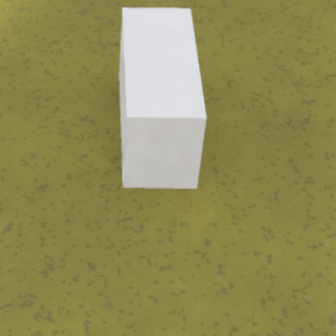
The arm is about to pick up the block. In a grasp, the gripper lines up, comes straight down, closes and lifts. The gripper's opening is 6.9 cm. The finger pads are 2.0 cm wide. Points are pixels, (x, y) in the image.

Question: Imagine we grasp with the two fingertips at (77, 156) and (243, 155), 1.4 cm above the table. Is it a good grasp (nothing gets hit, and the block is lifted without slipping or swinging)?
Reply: Yes.
